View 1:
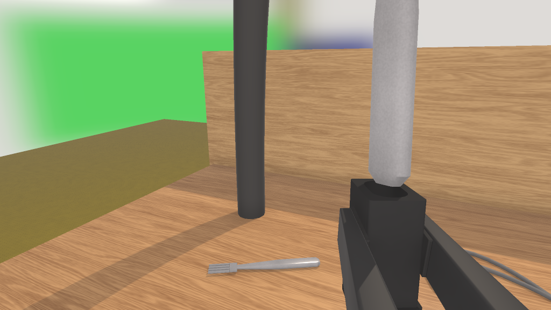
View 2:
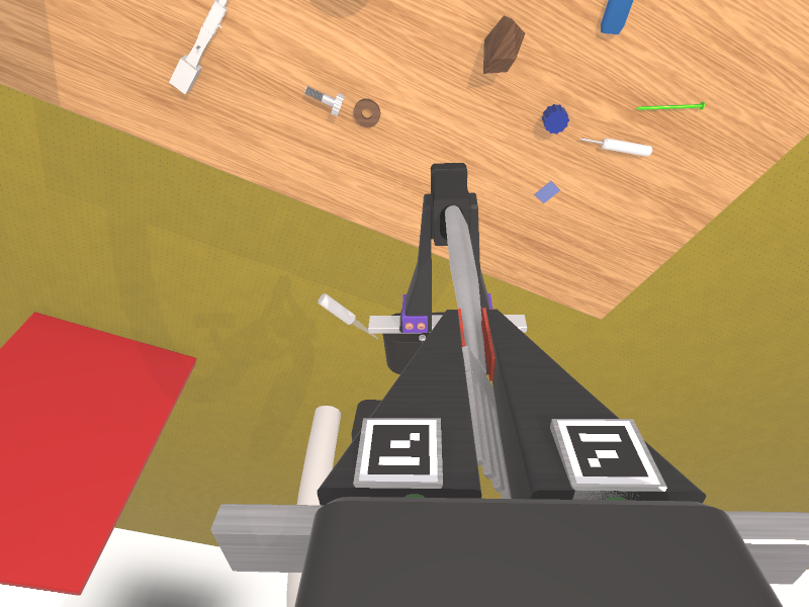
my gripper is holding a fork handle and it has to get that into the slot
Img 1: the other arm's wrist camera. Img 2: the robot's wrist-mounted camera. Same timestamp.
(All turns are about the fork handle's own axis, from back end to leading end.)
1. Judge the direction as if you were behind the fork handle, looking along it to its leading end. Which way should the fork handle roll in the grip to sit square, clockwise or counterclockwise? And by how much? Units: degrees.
clockwise, 27°
